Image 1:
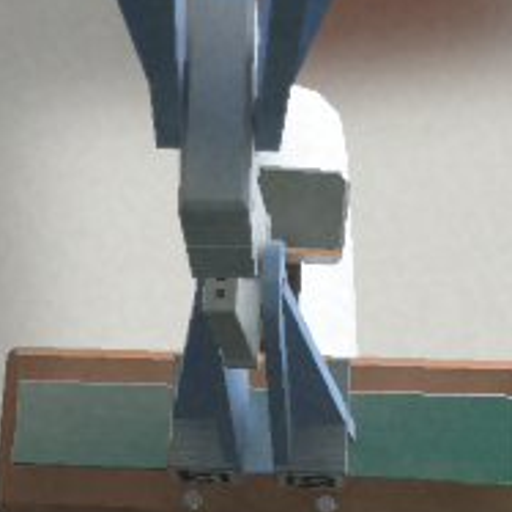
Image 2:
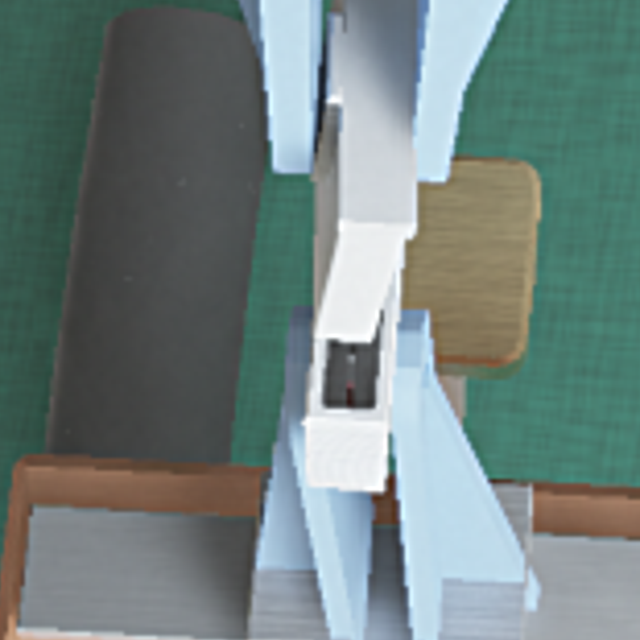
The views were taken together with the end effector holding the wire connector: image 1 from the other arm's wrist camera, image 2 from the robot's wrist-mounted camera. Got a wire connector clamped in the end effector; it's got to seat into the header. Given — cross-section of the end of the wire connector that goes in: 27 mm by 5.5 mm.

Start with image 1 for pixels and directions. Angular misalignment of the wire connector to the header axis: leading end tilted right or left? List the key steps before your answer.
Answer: Leading end at (225, 230)
20 mm back along its center line: (243, 278)
If it were straight, that would be at (231, 276)
The difference has a component of 11.3 px right
At about 5.78 px/mm, that's 11.3 / 5.78 = 2.0 mm
Its tail end leans asin(2.0 / 20) = 6° that way, so its leading end points left
=> Left

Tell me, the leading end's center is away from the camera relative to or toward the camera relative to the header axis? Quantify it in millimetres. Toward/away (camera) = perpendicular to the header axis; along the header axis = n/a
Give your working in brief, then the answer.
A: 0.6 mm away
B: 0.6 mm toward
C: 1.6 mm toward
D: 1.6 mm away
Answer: Leading end at (225, 230), header at (227, 177)
Gap along the axis ≈ 22.0 mm
Pushed straight in, it lands at (217, 168)
Its miss has a component of 10.2 px away from the camera
Scale that way ≈ 6.57 px/mm
Offset = 10.2 / 6.57 = 1.6 mm
=> D

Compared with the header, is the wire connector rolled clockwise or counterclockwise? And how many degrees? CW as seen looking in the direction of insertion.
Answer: Counterclockwise, 3°
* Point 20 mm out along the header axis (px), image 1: (233, 233)
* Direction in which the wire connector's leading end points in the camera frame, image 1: [-0.18, -0.24, -0.95]
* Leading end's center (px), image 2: (344, 204)
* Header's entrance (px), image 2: (358, 285)
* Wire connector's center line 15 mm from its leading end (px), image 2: (363, 127)
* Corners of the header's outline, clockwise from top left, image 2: (340, 163), (395, 167), (376, 411), (319, 407)
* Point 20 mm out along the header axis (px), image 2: (360, 202)
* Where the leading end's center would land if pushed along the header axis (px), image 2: (343, 296)

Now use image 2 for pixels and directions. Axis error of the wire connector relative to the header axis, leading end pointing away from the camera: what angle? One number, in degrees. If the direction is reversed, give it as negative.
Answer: -1
